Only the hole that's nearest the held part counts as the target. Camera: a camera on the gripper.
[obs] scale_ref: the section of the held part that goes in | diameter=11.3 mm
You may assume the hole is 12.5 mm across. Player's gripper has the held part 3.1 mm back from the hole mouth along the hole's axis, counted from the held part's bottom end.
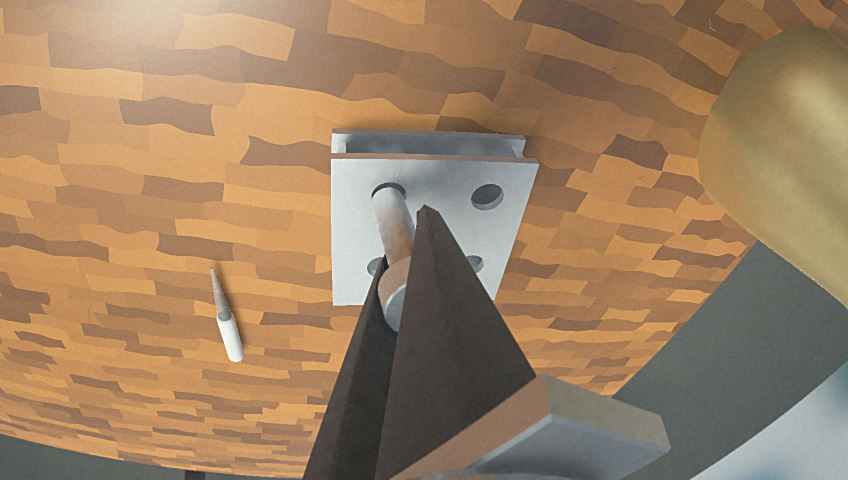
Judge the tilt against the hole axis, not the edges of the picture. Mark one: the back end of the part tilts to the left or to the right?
right

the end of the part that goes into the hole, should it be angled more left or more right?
right

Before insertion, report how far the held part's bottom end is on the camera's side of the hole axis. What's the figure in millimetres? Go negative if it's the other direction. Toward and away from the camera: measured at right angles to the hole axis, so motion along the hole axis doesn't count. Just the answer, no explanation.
0.6

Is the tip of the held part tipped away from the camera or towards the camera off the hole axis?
Away

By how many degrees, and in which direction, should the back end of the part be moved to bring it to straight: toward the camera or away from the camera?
7°, away from the camera
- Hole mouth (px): [388, 196]
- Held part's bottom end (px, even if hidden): [387, 201]
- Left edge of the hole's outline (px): [371, 199]
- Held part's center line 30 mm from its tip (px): [404, 252]
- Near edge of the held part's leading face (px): [385, 188]
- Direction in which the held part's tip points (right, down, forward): [-0.25, -0.56, 0.79]
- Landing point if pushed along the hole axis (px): [386, 195]
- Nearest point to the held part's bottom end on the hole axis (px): [389, 202]
